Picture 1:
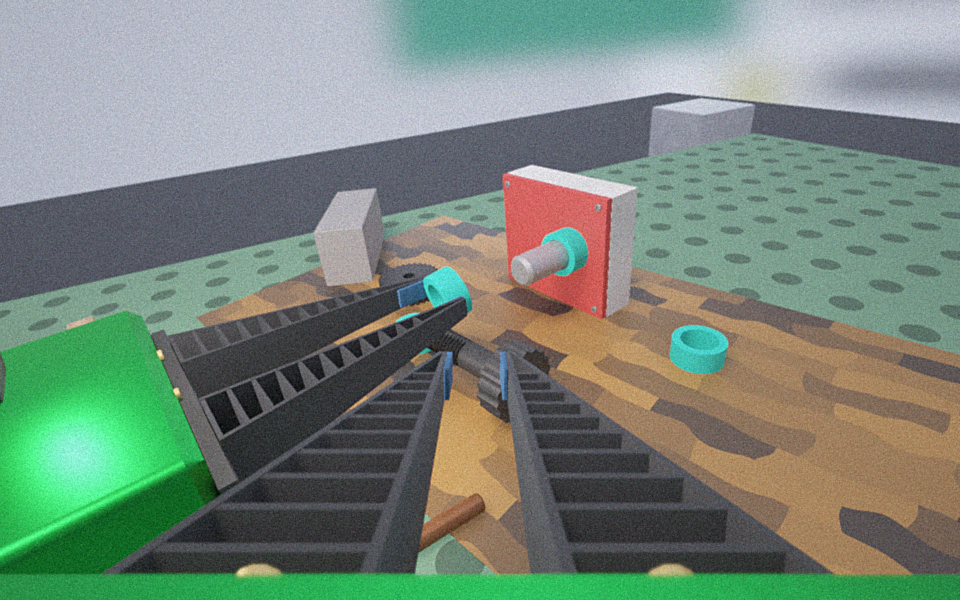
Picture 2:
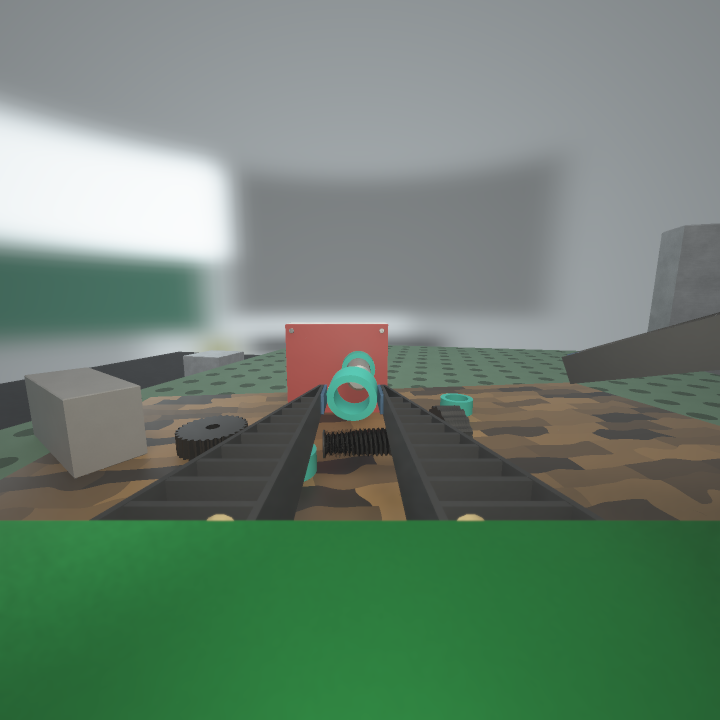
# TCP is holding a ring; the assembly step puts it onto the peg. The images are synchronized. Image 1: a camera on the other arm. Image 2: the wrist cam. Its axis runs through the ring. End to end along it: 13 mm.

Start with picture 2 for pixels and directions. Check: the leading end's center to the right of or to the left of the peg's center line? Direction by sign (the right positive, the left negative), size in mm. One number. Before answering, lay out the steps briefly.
Leading end at [354, 388], peg at [358, 378]
Gap along the axis ≈ 42.3 mm
Pushed straight on, it lands at [354, 372]
Its miss has a component of 4.9 px to the left
Scale that way ≈ 1.37 px/mm
Offset = 4.9 / 1.37 = 3.6 mm
Answer: -3.6
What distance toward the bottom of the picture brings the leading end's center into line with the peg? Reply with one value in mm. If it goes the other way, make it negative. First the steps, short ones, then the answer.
Leading end at [354, 388], peg at [358, 378]
Gap along the axis ≈ 42.3 mm
Pushed straight on, it lands at [354, 372]
Its miss has a component of 6.0 px toward the top of the picture
Scale that way ≈ 1.34 px/mm
Offset = 6.0 / 1.34 = 4.5 mm
Answer: 4.5
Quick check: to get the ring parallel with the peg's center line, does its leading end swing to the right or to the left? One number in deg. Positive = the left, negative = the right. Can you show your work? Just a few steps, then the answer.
Leading end at [354, 388]
10 mm back along its center line: [352, 396]
If it were straight, that would be at [354, 393]
The difference has a component of 1.9 px to the left
At about 1.79 px/mm, that's 1.9 / 1.79 = 1.1 mm
Its back end leans asin(1.1 / 10) = 6° that way, so its leading end points to the right
Answer: 6
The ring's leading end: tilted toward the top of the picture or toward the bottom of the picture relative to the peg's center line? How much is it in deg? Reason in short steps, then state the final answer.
Leading end at [354, 388]
10 mm back along its center line: [352, 396]
If it were straight, that would be at [354, 393]
The difference has a component of 3.2 px toward the bottom of the picture
At about 1.73 px/mm, that's 3.2 / 1.73 = 1.8 mm
Its back end leans asin(1.8 / 10) = 10° that way, so its leading end points toward the top of the picture
Answer: up, 10°
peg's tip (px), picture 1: [519, 272]
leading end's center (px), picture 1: [457, 289]
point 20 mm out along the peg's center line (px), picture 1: [493, 284]
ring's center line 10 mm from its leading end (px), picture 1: [442, 297]
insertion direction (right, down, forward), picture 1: [0.77, -0.36, 0.52]
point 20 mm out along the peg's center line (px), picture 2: [359, 385]
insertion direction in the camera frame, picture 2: [0.00, -0.15, 0.99]
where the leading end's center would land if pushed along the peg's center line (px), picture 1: [515, 263]
